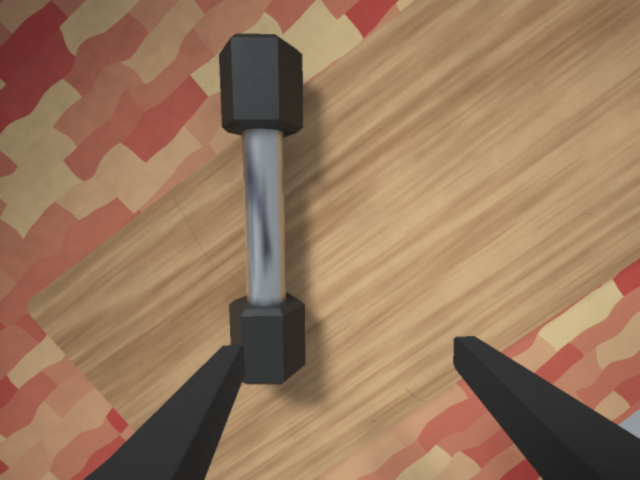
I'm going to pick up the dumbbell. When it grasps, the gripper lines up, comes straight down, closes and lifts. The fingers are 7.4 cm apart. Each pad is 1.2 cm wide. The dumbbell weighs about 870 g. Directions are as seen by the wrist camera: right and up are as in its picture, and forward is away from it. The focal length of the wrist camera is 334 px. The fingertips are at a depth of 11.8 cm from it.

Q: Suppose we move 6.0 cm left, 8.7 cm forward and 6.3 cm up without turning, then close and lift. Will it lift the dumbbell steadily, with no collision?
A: Yes.

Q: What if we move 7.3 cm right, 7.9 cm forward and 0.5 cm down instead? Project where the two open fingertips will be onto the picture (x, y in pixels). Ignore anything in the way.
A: (399, 319) and (524, 314)

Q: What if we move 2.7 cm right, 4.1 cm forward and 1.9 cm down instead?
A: (320, 367) and (475, 361)
